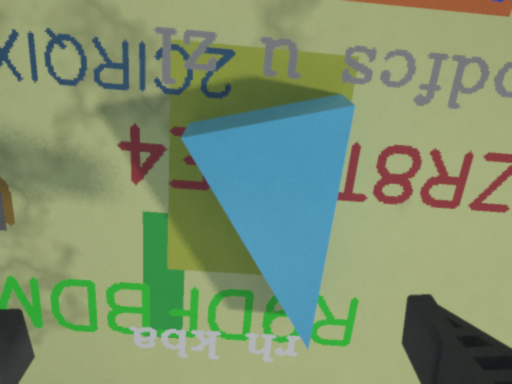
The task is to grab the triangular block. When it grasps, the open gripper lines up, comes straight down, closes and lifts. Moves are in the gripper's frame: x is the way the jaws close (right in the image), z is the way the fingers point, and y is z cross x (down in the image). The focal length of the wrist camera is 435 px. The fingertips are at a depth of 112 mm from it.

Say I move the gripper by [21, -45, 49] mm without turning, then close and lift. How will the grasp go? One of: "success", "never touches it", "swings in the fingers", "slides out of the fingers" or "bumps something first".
success
